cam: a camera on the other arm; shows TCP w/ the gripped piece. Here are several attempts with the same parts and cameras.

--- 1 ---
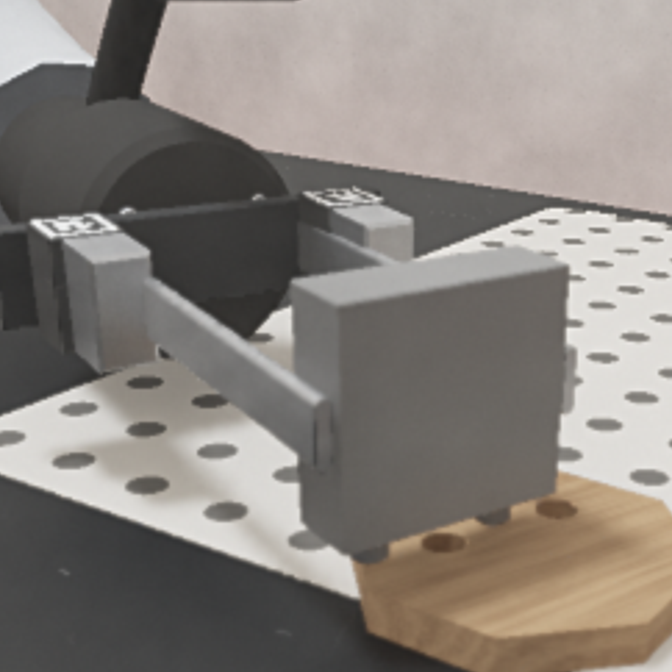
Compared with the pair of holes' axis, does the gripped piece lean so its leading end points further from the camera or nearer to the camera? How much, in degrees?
0°
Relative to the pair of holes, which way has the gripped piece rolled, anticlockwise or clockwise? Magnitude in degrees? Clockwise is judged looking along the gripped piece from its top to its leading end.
anticlockwise, 1°
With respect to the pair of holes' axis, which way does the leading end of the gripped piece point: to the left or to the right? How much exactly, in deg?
0°
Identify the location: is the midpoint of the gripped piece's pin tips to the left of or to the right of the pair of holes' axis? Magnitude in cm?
left, 1.4 cm
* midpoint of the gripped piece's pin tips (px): (432, 536)
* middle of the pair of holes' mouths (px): (501, 524)

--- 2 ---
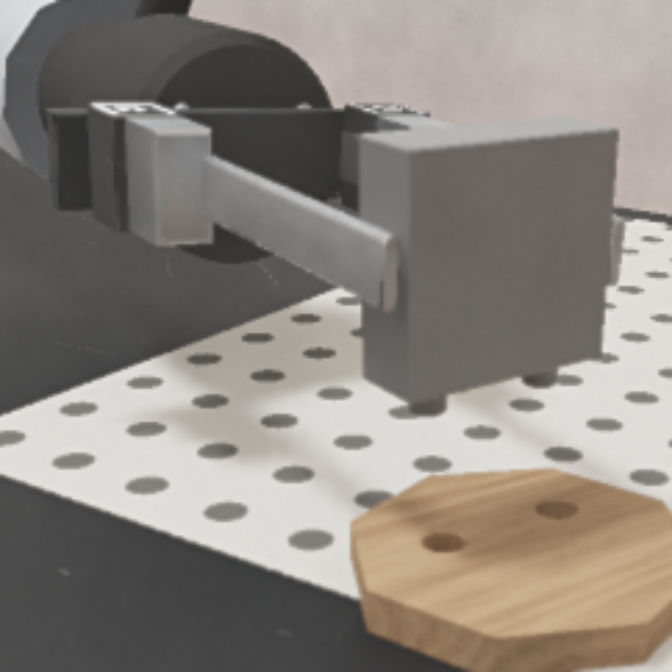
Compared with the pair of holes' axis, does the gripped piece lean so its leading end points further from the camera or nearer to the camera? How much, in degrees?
0°
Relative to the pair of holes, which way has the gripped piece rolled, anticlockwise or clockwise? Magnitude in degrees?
anticlockwise, 3°
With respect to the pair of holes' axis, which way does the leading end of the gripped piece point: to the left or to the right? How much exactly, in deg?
0°
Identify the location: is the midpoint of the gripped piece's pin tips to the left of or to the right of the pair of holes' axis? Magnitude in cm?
left, 0.4 cm
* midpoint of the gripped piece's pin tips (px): (485, 396)
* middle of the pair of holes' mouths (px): (501, 524)

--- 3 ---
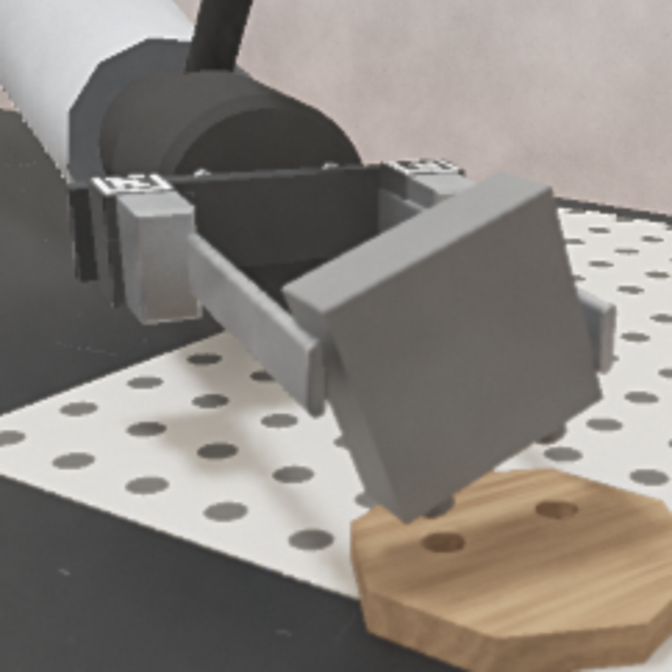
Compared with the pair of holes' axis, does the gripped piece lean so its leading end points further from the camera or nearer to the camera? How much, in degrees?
further, 11°
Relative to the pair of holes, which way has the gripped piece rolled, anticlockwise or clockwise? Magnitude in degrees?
clockwise, 1°
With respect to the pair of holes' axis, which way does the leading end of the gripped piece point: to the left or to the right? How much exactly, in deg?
right, 16°
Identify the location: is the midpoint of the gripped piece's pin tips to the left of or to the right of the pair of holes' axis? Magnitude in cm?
left, 0.2 cm
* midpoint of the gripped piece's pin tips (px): (494, 471)
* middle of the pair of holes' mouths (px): (501, 524)

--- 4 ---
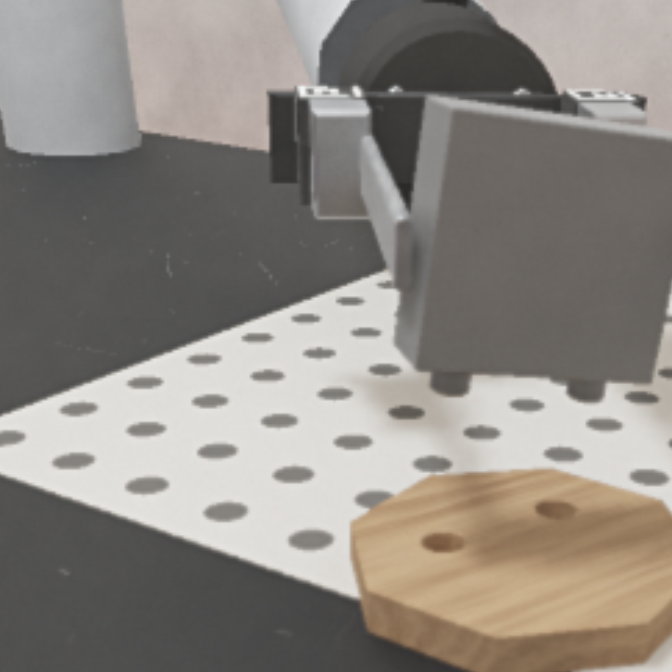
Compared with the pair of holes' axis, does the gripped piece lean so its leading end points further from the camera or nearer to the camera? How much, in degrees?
nearer, 4°
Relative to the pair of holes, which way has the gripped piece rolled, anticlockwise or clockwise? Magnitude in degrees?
clockwise, 16°
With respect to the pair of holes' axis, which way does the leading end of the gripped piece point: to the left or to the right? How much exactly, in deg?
left, 7°
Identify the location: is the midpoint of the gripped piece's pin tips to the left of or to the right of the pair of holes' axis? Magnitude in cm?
right, 0.2 cm
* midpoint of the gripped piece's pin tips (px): (518, 395)
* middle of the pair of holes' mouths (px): (501, 524)

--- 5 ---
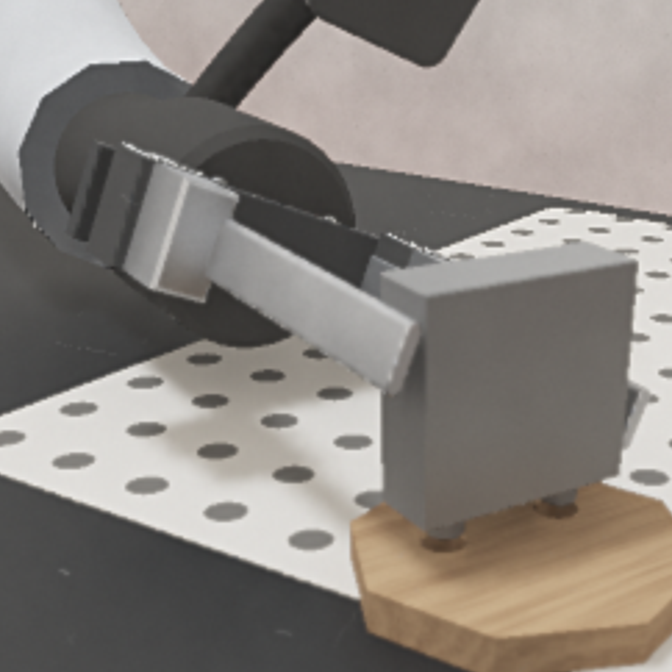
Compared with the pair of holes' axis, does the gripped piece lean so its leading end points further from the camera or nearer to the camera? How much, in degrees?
0°
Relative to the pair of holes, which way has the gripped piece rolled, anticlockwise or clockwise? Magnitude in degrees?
0°
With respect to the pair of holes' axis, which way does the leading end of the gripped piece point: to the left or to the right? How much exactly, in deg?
0°
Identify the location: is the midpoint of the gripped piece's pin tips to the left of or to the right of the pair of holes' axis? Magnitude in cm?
0.0 cm
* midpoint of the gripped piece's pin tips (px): (503, 515)
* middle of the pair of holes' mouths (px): (501, 524)

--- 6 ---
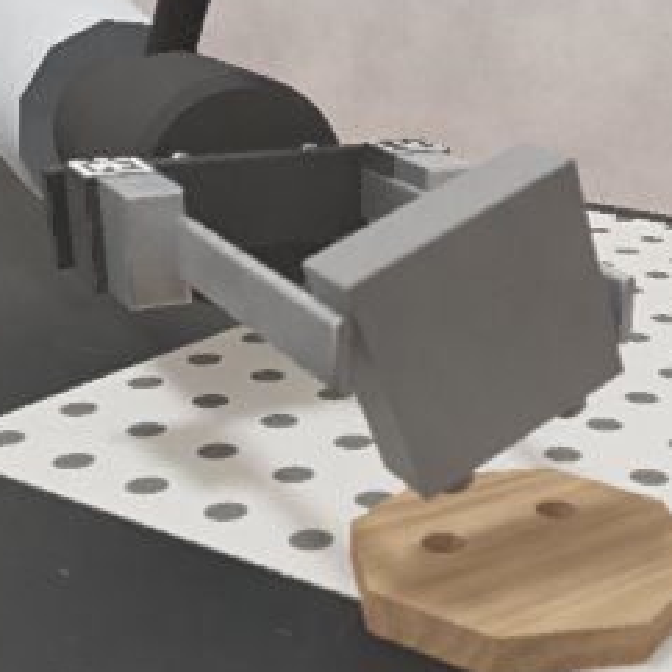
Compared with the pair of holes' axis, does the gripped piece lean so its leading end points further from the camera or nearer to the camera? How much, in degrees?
further, 14°
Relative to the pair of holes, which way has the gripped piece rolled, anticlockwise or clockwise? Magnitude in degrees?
clockwise, 1°
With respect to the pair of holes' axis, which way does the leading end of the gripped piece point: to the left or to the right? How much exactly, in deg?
right, 16°
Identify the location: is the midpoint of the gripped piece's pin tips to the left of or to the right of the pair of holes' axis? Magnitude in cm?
right, 0.2 cm
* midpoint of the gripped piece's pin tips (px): (514, 445)
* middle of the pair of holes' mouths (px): (501, 524)

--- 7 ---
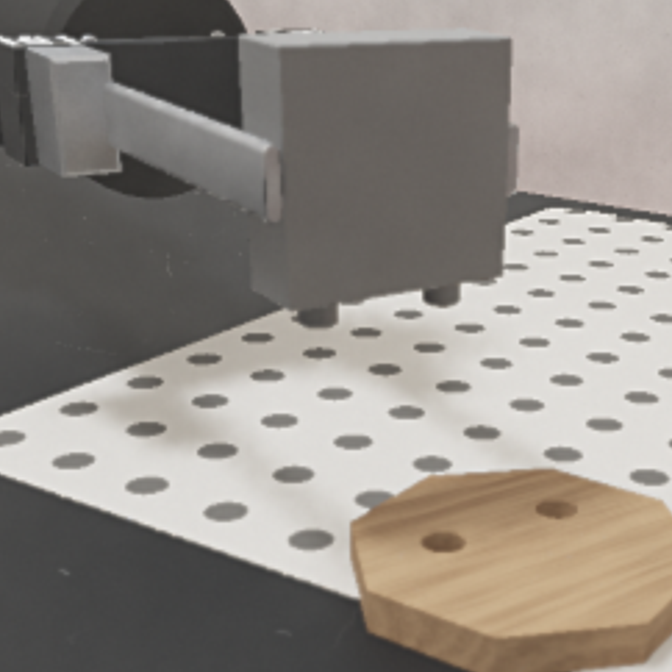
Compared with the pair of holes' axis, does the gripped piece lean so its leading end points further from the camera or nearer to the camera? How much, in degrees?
0°
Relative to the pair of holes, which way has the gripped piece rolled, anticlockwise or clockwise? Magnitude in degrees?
0°
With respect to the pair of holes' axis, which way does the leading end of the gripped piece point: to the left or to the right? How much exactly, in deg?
0°
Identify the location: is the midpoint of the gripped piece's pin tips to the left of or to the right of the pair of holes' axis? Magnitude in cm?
left, 2.6 cm
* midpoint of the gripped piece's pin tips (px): (381, 313)
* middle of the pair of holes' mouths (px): (501, 524)

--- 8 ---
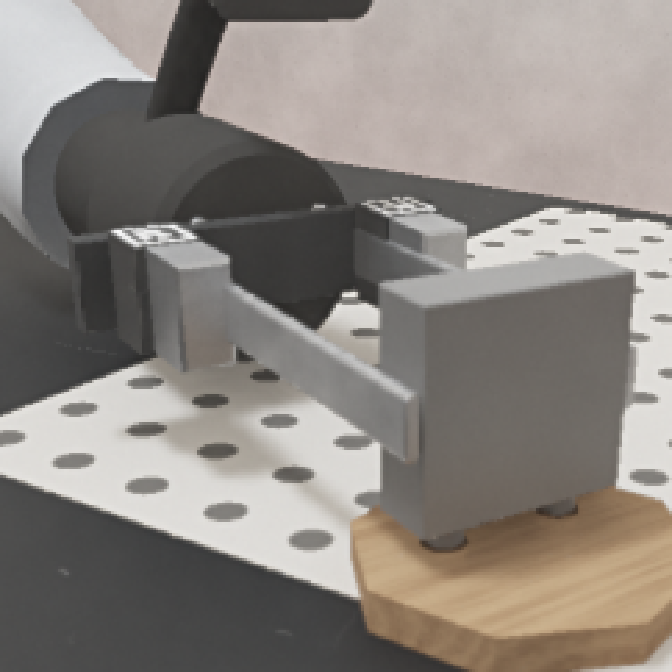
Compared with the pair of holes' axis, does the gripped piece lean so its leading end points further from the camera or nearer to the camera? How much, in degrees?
0°
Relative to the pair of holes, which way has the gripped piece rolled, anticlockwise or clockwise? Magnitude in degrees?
0°
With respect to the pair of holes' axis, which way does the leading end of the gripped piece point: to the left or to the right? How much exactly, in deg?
0°
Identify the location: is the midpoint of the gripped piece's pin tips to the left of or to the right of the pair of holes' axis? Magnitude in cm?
0.0 cm
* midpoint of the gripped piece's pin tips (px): (501, 523)
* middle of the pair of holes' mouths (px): (501, 524)
